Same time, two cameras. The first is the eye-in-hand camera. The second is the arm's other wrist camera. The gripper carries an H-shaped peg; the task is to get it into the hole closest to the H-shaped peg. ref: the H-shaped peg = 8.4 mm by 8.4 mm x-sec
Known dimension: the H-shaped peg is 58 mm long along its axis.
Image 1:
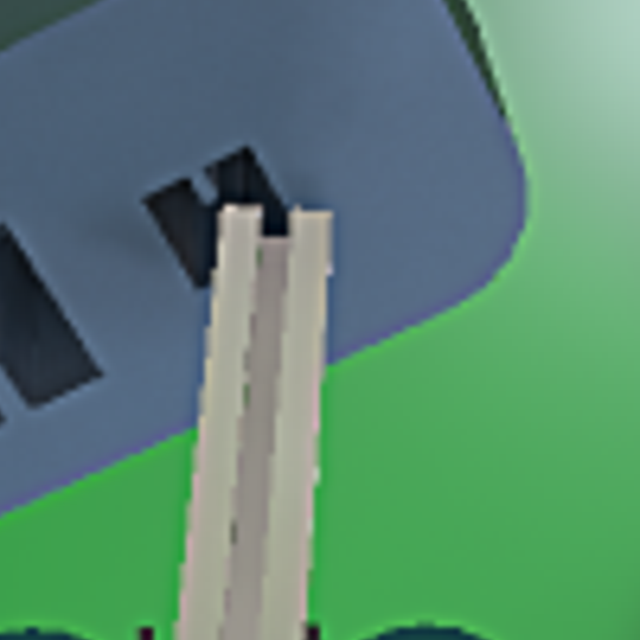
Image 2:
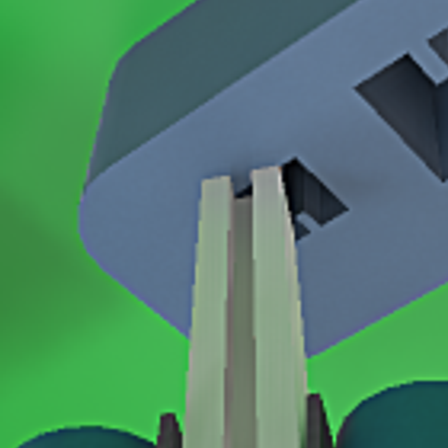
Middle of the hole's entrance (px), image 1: (222, 219)
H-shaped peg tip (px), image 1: (275, 248)
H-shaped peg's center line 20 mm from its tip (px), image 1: (260, 432)
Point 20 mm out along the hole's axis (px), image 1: (233, 346)
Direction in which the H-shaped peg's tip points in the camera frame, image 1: [0.12, -0.71, 0.69]
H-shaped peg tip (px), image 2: (248, 207)
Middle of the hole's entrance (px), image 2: (289, 204)
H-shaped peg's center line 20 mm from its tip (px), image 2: (249, 295)
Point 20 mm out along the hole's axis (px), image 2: (284, 335)
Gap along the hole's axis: 0.0017 m
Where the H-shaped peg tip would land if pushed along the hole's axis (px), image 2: (249, 197)
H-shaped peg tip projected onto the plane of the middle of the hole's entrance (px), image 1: (274, 238)
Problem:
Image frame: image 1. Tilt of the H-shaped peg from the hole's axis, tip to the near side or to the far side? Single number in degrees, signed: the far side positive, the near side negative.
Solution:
-14.0
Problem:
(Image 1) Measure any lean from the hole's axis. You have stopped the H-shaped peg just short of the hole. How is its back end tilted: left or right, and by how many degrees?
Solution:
Left, 7.7°
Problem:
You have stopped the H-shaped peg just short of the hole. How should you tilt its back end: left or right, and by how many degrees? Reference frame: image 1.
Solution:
Right, 7.7°
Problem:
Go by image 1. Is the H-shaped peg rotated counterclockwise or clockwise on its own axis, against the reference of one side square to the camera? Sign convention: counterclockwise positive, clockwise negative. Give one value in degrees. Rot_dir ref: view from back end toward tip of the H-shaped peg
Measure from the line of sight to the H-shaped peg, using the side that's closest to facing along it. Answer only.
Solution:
2.3
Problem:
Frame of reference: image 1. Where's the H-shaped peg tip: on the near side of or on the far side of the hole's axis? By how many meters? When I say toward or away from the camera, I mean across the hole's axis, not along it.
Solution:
0.0022 m to the far side
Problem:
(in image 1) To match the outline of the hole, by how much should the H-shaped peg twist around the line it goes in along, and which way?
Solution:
Anticlockwise, 28.0°.
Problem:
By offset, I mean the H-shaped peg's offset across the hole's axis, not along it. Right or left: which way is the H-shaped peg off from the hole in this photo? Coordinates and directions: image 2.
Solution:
It's off to the left.
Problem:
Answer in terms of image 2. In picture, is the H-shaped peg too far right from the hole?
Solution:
No
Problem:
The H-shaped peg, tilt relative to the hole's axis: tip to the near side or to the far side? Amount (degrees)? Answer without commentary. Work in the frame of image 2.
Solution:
15.8° to the far side
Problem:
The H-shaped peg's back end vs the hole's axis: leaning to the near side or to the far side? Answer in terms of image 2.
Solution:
Near side
